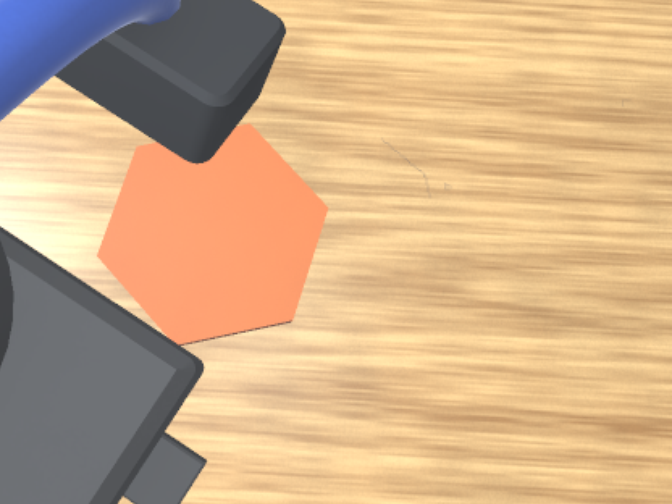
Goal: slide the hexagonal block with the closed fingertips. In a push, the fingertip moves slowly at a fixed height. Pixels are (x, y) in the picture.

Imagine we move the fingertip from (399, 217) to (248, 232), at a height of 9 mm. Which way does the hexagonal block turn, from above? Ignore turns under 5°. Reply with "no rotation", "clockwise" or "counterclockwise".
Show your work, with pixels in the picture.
In the picture, it goes mostly left.
The center of mass is at (214, 235).
The push's line passes through the center of mass.
Pushing left, through the center of mass, slides it with almost no turn.
Answer: no rotation
